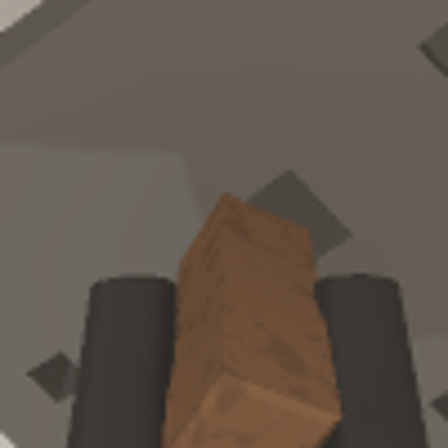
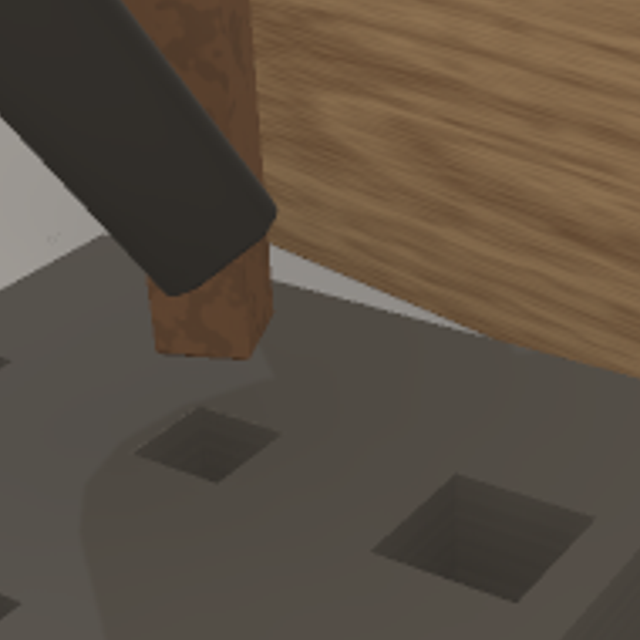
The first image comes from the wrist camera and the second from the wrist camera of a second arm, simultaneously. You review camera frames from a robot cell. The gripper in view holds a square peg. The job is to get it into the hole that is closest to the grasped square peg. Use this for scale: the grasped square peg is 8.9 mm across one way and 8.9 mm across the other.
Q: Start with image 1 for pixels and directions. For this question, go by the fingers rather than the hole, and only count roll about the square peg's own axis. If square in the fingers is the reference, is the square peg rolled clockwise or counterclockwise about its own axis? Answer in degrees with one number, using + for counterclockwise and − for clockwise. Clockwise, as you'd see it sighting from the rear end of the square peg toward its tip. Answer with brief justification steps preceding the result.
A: Across its tip, its midline runs from (206, 228) to (280, 260)
Square in the fingers, that would run from (201, 245) to (285, 244)
So it's rolled about 28° clockwise
=> -28

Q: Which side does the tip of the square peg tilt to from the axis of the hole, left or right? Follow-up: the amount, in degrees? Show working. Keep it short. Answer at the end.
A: Tip at (243, 245)
30 mm back along its center line: (249, 409)
If it were straight, that would be at (242, 409)
The difference has a component of 7.7 px right
At about 14.41 px/mm, that's 7.7 / 14.41 = 0.5 mm
Its rear end leans asin(0.5 / 30) = 1° that way, so its tip points left
=> Left, 1 degree

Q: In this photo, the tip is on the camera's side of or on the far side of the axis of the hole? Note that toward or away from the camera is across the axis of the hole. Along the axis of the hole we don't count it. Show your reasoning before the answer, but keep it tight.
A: Image 1: tip at (243, 245), hole at (282, 231)
Image 2: tip at (216, 337), hole at (207, 442)
Let g be the gap along the axis, d the offset away from image 1's camera, and s the offset to the right in image 1
s ≈ -3.8 mm
In image 1 it looks 1.0 mm out along the axis: 0.41 g + 0.91 d + 0.03 s = 1.0
In image 2 it looks 9.6 mm out along the axis: 0.86 g - 0.1 d - 0.51 s = 9.6
Solving: g = 8.6 mm, d = -2.7 mm
=> Camera's side

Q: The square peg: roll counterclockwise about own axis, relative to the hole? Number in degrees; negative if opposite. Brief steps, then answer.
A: Across its tip, its midline runs from (206, 228) to (280, 260)
Matched to the hole, that would run from (216, 217) to (269, 271)
So it's rolled about 22° counterclockwise
=> 22
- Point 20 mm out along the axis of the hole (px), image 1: (289, 321)
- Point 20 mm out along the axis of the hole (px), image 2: (185, 244)
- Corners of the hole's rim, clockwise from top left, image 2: (131, 452), (199, 405), (283, 432), (217, 482)
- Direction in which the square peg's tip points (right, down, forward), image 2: [0.02, 0.80, 0.59]
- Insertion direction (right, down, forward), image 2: [0.02, 0.81, 0.58]
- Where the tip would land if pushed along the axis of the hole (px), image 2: (225, 417)
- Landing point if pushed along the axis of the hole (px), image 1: (243, 210)

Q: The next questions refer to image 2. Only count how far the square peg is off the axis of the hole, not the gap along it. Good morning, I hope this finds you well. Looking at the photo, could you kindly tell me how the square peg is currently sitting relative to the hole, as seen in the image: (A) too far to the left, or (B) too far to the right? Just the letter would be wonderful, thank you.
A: B

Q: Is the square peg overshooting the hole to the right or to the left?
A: right
